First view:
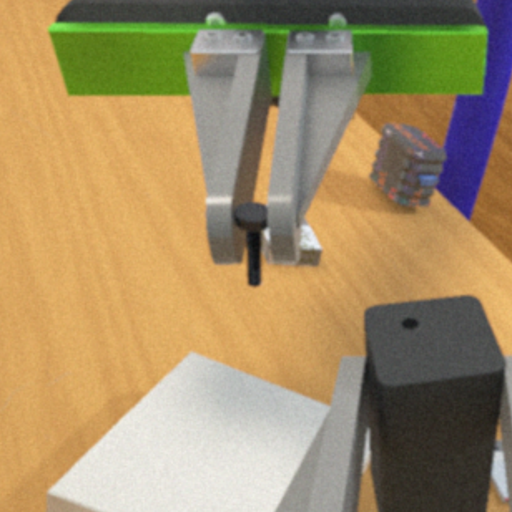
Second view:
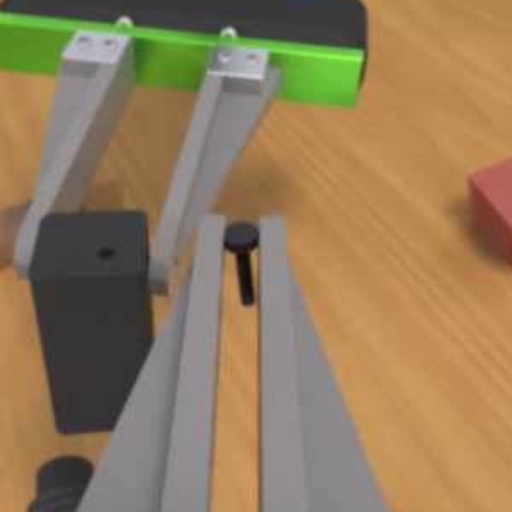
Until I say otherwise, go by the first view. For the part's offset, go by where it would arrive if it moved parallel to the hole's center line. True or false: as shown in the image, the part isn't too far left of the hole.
False

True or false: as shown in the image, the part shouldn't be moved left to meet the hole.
True

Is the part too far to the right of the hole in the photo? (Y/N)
N

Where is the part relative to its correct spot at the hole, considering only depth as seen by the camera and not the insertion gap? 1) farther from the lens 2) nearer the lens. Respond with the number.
1

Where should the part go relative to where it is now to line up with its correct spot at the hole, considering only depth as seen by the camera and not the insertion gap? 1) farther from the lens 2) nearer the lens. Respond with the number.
2

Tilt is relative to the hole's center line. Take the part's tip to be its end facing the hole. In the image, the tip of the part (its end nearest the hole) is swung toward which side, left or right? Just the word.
left
